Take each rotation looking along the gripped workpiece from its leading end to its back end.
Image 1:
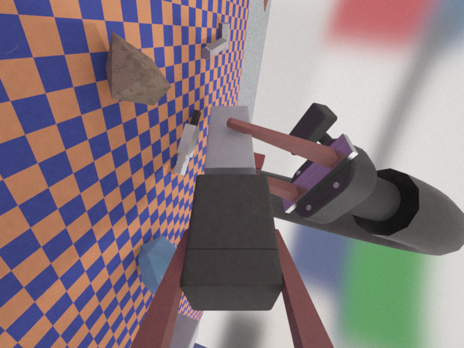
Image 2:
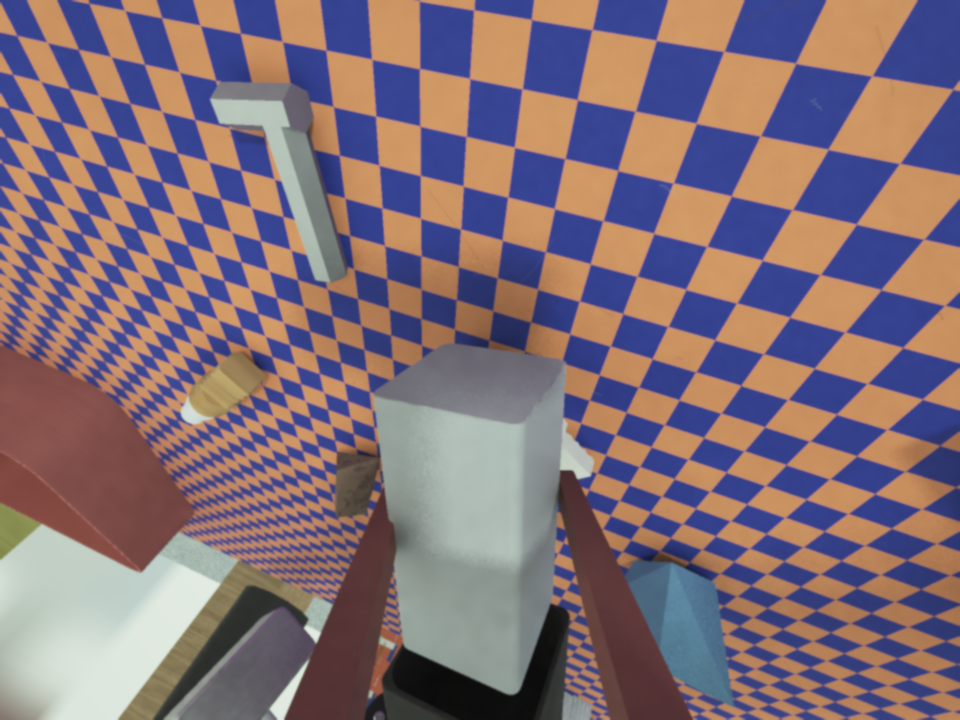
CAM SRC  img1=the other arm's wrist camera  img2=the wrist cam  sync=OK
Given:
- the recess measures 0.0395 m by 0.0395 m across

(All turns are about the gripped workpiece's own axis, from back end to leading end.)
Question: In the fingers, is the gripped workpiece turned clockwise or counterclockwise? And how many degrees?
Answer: Counterclockwise, 25°

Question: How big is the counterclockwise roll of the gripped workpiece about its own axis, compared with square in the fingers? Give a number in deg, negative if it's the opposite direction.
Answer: +25
